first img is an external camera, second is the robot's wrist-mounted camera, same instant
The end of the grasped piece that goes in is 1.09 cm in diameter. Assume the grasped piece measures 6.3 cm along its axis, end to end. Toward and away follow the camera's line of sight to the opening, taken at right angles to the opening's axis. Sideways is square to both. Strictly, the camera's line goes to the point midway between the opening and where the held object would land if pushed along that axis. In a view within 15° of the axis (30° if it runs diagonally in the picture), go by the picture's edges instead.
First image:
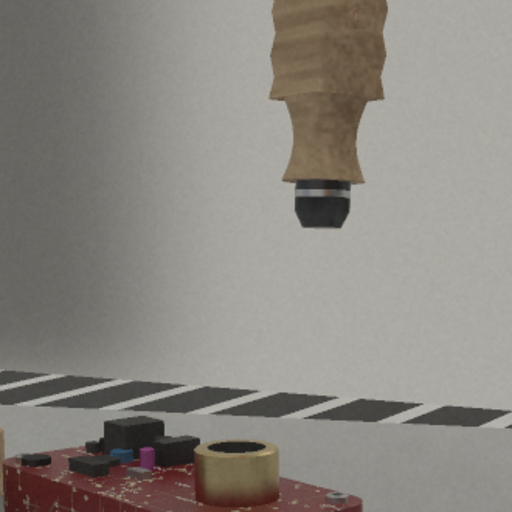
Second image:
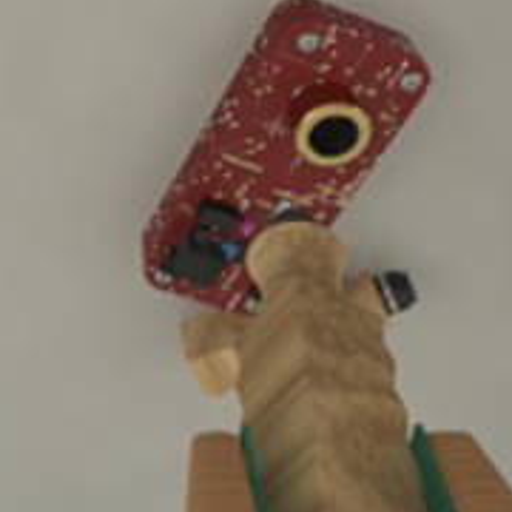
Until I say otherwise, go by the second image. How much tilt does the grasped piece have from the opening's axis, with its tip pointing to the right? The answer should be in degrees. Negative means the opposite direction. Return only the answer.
6
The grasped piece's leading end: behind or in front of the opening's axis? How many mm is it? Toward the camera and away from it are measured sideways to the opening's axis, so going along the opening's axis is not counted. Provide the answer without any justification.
16.0 mm in front
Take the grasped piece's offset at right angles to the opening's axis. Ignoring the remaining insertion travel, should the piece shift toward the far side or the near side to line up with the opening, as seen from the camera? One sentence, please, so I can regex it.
It should shift toward the far side.
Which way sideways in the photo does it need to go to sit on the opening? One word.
right
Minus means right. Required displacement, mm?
-13.4 mm
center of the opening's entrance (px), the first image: (236,447)
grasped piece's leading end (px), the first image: (321,227)
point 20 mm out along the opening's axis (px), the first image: (235,344)
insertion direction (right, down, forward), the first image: [0.02, 0.99, 0.17]
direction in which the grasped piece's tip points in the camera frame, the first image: [-0.03, 1.00, 0.08]
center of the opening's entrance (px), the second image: (333,136)
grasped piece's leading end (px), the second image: (291,224)
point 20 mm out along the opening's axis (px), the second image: (357,192)
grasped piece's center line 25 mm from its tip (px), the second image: (307,332)
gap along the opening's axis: 41.3 mm
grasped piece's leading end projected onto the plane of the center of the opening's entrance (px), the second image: (252,100)
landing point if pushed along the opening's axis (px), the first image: (322,434)
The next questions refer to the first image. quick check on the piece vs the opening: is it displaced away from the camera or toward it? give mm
away from the camera, 12.2 mm
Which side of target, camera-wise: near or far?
Far.
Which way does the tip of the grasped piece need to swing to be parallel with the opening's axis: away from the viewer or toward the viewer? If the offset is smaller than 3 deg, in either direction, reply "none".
away
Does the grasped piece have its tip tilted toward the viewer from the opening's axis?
yes
